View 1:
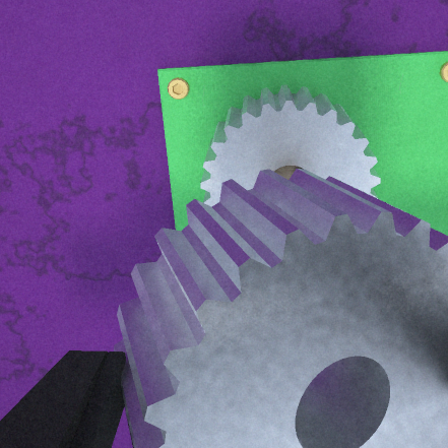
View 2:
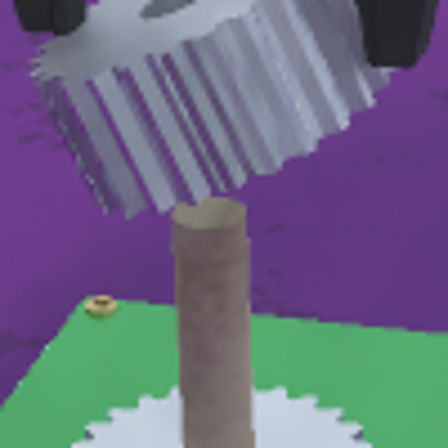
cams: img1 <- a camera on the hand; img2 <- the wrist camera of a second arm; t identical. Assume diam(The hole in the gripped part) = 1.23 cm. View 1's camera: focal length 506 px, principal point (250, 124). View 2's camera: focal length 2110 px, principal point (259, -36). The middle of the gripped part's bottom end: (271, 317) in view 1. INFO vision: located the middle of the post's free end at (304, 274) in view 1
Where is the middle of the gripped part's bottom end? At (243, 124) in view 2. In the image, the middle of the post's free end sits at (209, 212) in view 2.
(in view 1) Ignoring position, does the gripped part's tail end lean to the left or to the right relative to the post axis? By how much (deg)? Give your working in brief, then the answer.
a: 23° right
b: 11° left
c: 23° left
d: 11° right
Leading end at (271, 317)
20 mm back along its center line: (344, 407)
If it were straight, that would be at (276, 432)
The difference has a component of 70.4 px to the right
At about 9.07 px/mm, that's 70.4 / 9.07 = 7.8 mm
Its tail end leans asin(7.8 / 20) = 23° that way, so its leading end points to the left
Final answer: a
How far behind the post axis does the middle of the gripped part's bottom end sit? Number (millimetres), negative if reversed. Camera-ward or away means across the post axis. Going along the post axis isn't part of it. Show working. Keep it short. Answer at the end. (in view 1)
View 1: leading end at (271, 317), post at (304, 274)
View 2: leading end at (243, 124), post at (209, 212)
Let g be the gap along the axis, d the offset away from view 1's camera, and s the offset to the right in view 1
s ≈ -6.1 mm
In view 1 it looks 5.2 mm out along the axis: 0.53 g + 0.84 d + 0.05 s = 5.2
In view 2 it looks 11.5 mm out along the axis: 0.91 g + 0.41 d + 0.11 s = 11.5
Solving: g = 14.6 mm, d = -2.6 mm
Final answer: -2.6
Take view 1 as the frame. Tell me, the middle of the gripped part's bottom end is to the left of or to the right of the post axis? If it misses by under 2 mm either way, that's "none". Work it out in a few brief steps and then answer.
Leading end at (271, 317), post at (304, 274)
Gap along the axis ≈ 14.6 mm
Pushed straight on, it lands at (268, 264)
Its miss has a component of 34.6 px to the left
Scale that way ≈ 5.69 px/mm
Offset = 34.6 / 5.69 = 6.1 mm
Final answer: left
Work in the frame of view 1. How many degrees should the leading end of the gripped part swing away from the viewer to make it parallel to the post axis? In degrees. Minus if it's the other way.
-3
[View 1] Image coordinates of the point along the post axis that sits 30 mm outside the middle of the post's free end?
(328, 413)
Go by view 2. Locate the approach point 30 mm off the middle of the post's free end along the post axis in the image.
(200, 9)
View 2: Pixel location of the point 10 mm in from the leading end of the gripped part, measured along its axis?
(212, 61)
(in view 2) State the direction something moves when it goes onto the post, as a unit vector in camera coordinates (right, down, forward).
[0.03, 0.95, 0.31]
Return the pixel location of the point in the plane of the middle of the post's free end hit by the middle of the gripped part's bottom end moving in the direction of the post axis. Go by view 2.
(247, 223)
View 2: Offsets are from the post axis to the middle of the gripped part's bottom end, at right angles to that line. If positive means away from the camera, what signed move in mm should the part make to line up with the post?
+4.1 mm
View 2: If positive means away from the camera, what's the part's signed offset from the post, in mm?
-4.1 mm
